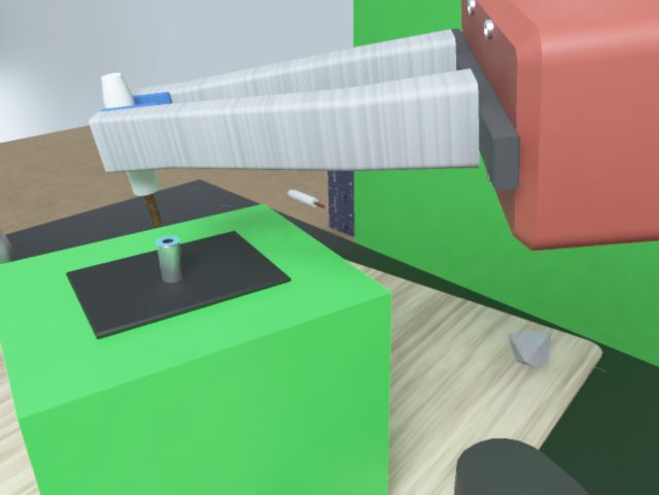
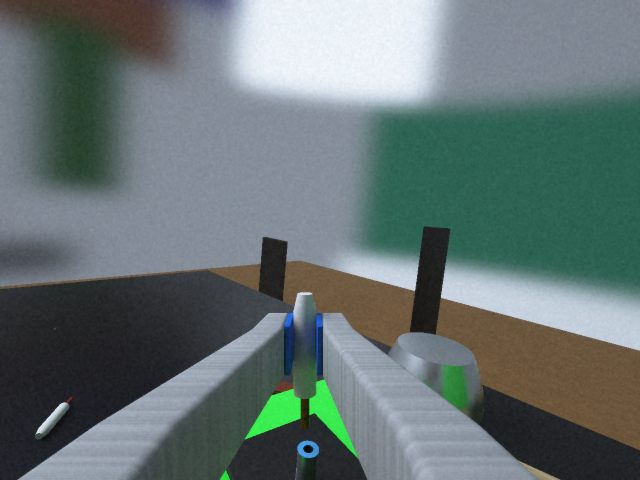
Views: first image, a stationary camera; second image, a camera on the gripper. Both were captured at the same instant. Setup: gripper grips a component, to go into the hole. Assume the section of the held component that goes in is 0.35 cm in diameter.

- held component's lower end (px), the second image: (304, 427)
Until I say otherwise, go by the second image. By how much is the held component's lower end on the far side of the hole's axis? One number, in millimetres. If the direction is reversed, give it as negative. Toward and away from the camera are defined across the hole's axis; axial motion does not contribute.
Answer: 1.9
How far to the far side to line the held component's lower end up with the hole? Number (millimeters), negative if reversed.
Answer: -1.9
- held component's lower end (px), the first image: (157, 224)
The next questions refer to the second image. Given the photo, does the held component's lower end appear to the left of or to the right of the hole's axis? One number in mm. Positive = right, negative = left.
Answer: -2.1
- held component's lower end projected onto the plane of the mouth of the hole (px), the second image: (303, 444)
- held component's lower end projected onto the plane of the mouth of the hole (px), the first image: (160, 243)
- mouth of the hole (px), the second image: (308, 449)
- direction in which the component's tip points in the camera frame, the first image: [0.13, 0.85, 0.50]
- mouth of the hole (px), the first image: (167, 241)
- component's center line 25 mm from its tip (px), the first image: (137, 160)
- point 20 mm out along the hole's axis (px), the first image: (160, 189)
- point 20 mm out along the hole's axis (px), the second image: (312, 402)
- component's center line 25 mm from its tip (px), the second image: (304, 365)
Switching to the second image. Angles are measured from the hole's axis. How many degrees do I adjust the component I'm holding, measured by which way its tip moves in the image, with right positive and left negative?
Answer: -5.6°
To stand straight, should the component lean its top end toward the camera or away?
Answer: toward
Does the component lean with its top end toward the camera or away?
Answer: away
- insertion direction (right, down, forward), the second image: [-0.09, 0.99, 0.11]
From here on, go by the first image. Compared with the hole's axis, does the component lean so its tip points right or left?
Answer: right
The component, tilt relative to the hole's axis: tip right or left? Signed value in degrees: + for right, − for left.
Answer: 7.6
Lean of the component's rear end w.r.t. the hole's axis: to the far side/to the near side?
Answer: near side
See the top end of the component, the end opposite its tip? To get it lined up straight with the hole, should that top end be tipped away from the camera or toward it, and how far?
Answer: Away from the camera, 2.9 degrees.
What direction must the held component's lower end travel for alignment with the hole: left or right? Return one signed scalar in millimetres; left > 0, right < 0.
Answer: -2.6
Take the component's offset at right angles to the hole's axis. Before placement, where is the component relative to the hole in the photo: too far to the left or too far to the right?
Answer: It's too far to the left.
